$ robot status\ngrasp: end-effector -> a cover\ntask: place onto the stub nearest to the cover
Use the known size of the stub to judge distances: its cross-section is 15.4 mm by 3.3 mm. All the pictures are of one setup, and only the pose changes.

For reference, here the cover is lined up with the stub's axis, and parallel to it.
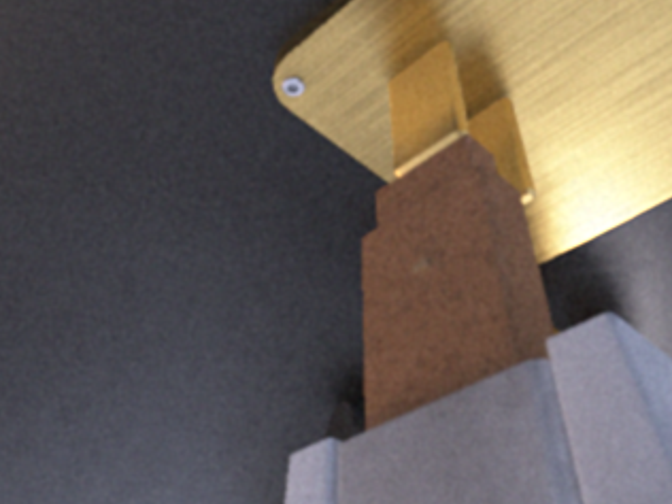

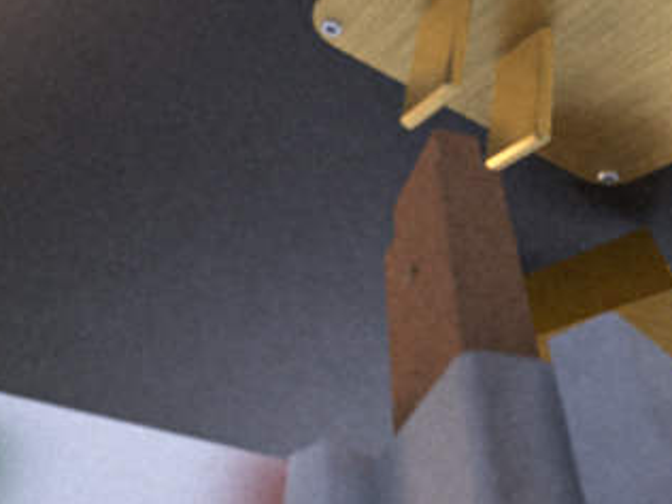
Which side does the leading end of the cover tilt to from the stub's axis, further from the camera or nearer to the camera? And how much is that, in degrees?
13° further

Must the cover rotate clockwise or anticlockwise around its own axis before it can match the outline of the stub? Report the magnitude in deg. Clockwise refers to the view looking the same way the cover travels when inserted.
14° clockwise

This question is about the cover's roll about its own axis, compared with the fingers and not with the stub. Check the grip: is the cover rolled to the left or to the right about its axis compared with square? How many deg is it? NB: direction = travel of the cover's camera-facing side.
29° left

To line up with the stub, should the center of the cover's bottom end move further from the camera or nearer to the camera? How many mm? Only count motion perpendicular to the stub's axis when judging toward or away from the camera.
2 mm nearer

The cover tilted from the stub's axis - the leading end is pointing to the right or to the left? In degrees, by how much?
11° left
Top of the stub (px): (428, 110)
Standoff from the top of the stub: 11 mm
